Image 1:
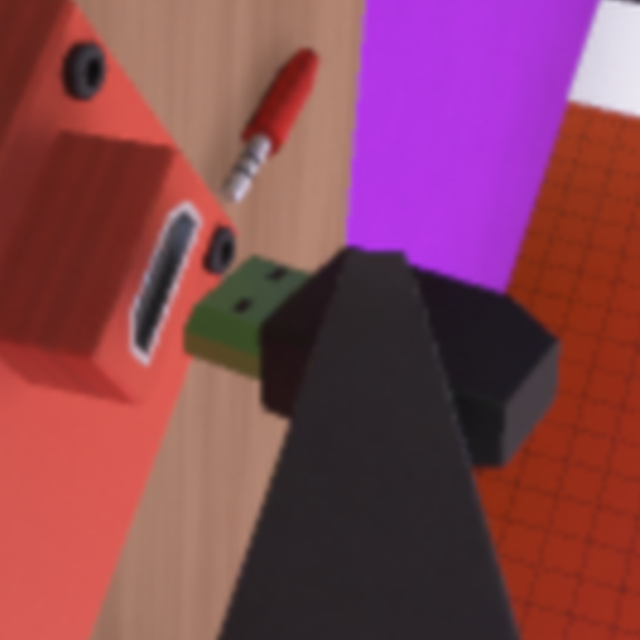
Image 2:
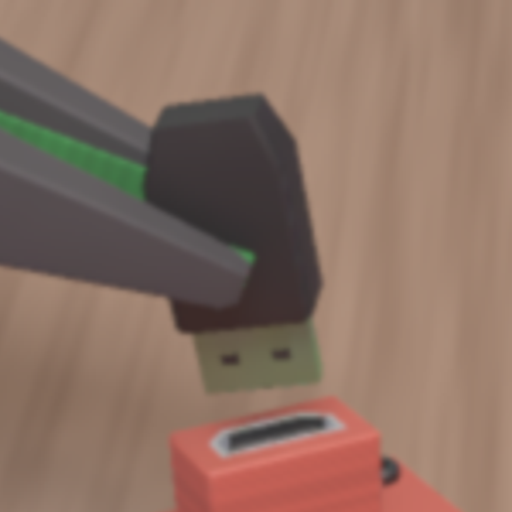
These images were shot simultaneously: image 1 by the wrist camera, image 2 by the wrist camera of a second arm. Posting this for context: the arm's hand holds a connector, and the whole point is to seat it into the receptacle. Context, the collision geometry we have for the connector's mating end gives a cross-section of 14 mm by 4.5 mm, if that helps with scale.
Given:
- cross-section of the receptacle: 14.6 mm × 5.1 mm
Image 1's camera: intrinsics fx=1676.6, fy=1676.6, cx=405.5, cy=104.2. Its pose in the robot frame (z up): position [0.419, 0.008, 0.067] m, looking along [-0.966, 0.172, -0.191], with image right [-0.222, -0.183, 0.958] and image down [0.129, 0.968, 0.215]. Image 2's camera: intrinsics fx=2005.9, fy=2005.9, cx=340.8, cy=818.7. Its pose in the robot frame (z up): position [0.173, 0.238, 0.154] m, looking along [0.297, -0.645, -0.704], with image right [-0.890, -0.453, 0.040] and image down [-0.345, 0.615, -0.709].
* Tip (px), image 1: (223, 296)
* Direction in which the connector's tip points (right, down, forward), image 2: [0.17, 0.77, 0.62]
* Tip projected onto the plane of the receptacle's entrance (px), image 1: (161, 285)

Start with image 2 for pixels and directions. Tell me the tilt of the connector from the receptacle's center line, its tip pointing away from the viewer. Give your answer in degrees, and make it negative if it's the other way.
+3
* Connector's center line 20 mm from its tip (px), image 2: (231, 220)

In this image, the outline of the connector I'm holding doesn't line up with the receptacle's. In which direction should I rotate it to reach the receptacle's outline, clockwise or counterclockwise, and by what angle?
Counterclockwise, 34°.

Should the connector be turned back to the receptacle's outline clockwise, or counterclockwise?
counterclockwise
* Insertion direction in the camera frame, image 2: [0.04, 0.82, 0.58]
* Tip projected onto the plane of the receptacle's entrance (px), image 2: (269, 434)
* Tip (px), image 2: (265, 381)

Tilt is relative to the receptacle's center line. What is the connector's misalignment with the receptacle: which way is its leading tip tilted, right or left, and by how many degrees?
Right, 8 degrees

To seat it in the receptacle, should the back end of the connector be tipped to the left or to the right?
right
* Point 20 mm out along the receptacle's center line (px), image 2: (263, 271)
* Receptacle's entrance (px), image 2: (273, 432)
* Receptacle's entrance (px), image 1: (162, 277)
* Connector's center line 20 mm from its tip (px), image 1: (406, 359)
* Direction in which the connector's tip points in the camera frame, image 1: [-0.88, -0.24, 0.41]
